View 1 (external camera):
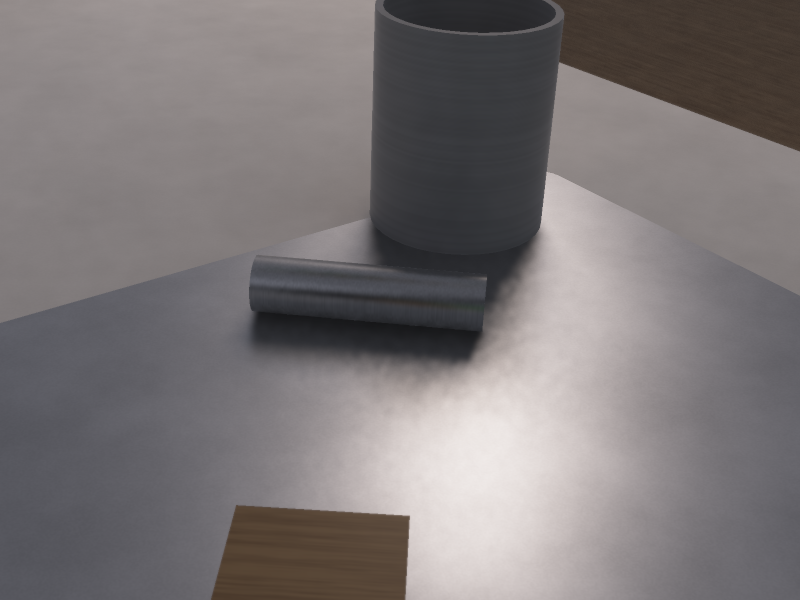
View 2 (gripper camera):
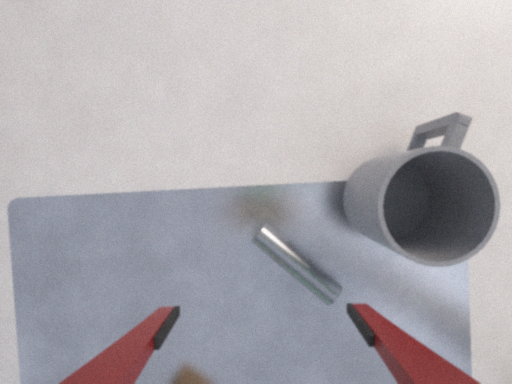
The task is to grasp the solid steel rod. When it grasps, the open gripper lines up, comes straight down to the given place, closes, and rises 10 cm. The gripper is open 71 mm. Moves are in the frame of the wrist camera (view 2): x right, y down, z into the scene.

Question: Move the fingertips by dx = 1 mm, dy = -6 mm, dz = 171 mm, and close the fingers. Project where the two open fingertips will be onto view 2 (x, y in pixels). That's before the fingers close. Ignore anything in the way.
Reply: (221, 240) and (299, 239)

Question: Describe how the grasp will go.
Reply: It slips out as the fingers close.

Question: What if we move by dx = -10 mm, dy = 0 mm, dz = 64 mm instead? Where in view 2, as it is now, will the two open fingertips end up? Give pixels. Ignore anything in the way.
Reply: (186, 275) and (302, 273)

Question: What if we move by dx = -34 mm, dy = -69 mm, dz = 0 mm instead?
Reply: (101, 148) and (266, 144)

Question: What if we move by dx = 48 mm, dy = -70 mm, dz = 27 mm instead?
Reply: (286, 153) and (427, 150)

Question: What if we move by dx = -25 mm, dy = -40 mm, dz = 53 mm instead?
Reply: (157, 211) and (280, 208)

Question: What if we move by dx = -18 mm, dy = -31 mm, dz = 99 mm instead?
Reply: (184, 220) and (284, 218)

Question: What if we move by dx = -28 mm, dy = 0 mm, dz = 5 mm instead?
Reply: (119, 306) and (279, 304)

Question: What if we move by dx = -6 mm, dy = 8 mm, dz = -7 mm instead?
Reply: (162, 336) and (336, 334)
